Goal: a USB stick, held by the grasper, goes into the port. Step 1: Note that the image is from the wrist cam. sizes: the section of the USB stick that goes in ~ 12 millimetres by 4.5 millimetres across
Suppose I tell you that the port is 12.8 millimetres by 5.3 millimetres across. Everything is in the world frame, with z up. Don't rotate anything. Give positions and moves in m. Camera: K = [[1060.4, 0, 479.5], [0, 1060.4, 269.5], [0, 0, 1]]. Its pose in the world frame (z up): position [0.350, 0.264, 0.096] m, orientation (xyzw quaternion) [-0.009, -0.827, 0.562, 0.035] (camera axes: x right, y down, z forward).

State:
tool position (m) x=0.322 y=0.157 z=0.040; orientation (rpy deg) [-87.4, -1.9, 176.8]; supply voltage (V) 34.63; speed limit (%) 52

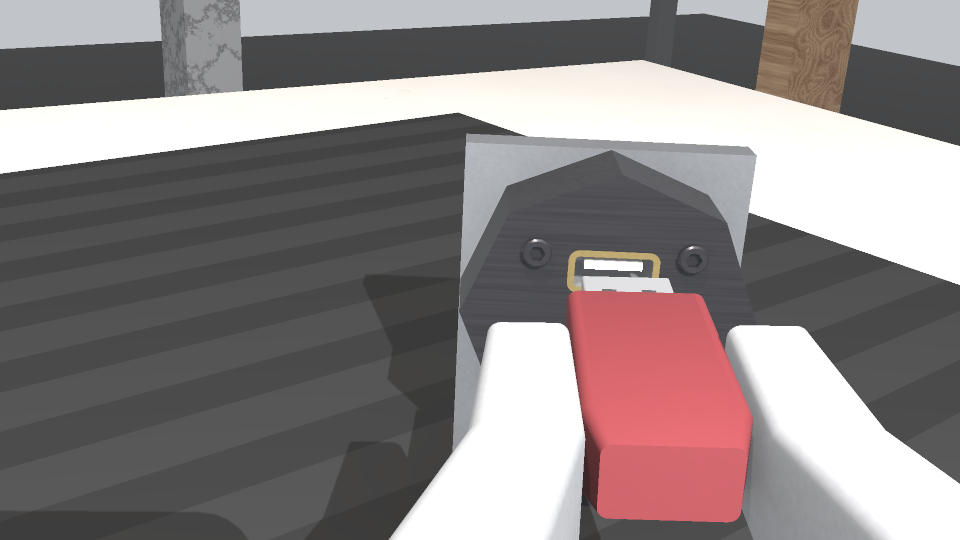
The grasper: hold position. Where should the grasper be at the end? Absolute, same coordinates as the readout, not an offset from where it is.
x=0.322 y=0.157 z=0.040
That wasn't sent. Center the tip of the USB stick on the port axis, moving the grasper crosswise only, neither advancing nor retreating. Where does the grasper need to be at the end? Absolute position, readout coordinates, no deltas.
x=0.320 y=0.157 z=0.033
